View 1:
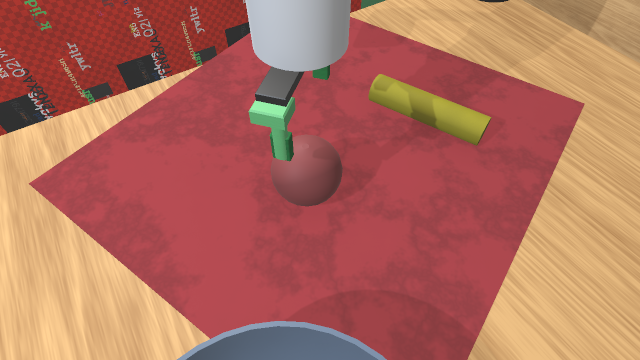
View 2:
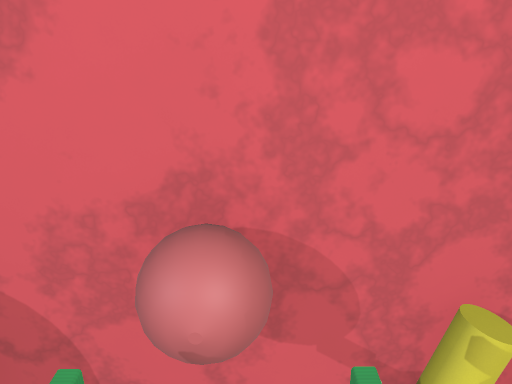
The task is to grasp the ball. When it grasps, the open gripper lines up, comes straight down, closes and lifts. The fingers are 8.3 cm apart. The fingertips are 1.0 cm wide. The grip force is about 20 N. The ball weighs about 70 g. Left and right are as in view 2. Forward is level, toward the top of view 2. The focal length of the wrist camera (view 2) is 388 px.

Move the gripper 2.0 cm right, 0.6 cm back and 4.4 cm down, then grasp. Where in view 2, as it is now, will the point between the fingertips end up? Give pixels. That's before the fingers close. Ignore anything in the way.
(273, 310)

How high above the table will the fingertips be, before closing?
4.1 cm

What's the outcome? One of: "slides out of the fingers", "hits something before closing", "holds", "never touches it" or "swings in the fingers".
hits something before closing

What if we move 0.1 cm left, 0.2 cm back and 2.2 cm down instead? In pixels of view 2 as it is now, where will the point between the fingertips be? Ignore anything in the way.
(219, 339)

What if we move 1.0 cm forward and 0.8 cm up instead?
(213, 381)

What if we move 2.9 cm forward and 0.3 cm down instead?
(214, 299)

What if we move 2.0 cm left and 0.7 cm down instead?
(157, 365)

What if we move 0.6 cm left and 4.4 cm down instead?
(213, 298)
